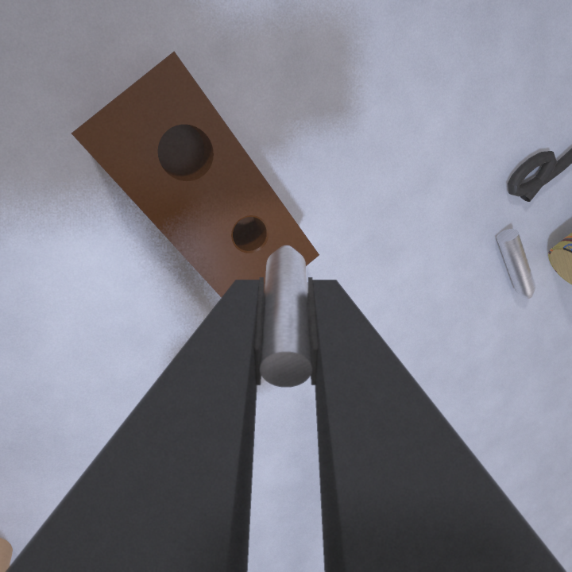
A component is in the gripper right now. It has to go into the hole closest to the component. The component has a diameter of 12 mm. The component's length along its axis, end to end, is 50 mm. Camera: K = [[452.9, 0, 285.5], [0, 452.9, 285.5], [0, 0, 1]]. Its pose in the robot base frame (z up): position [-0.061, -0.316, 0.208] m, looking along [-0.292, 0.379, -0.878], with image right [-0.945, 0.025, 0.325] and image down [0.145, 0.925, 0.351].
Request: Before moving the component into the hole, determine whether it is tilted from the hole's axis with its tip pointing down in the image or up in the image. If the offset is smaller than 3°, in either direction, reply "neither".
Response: up
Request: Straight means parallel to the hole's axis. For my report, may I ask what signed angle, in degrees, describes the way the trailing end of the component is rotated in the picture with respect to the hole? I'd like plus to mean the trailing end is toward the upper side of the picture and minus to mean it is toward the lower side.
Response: -15°
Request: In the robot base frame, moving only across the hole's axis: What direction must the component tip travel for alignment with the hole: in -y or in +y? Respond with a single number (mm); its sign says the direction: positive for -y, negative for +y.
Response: -6
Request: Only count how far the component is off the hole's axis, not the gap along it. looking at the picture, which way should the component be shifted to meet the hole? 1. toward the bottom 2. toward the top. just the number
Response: 1
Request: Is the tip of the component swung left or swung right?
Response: It's swung right.
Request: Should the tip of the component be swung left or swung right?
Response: It should be swung left.
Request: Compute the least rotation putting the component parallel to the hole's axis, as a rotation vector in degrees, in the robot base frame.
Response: [15, -19, 0]
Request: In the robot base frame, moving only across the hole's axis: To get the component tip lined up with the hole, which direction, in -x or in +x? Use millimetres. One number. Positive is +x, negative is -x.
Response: 0
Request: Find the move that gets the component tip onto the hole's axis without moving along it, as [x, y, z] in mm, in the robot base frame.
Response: [0.0, 5.8, 0.0]
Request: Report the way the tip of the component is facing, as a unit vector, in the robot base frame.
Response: [-0.32, -0.25, -0.91]
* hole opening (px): (250, 234)
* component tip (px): (286, 252)
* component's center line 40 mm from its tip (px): (286, 340)
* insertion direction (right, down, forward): [-0.33, -0.35, 0.88]
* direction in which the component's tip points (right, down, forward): [0.00, -0.60, 0.80]
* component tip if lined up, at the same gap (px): (286, 269)
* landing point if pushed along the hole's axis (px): (249, 220)
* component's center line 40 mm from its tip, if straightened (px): (340, 300)
